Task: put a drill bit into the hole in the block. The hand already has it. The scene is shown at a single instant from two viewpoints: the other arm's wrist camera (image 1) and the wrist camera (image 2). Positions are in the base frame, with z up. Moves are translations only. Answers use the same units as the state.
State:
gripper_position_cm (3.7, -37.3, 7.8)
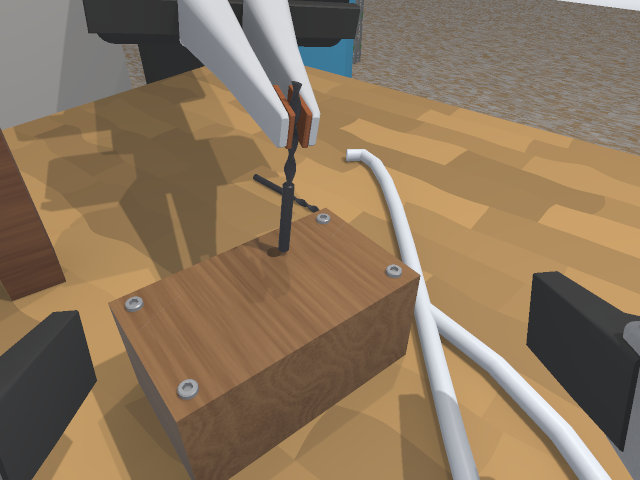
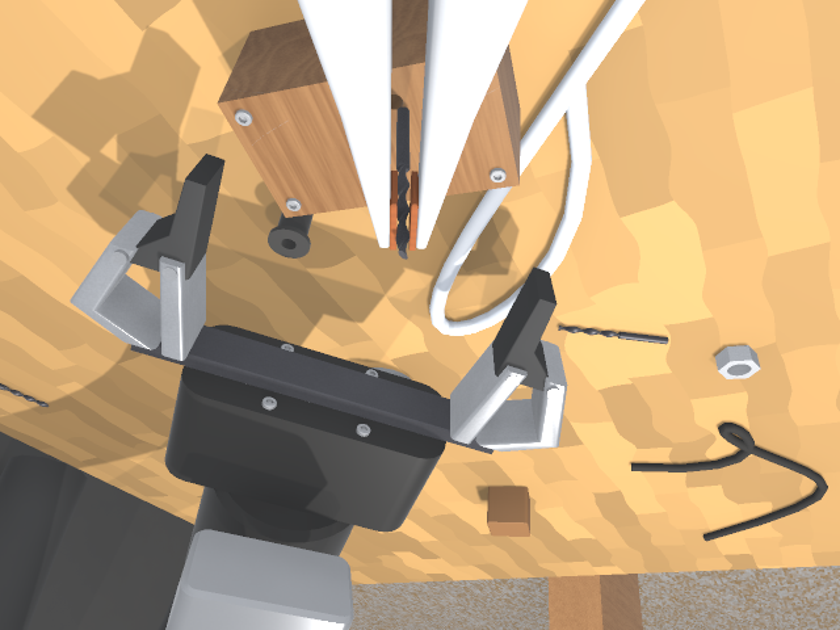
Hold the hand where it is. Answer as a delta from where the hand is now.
(0.0, 0.0, 0.0)
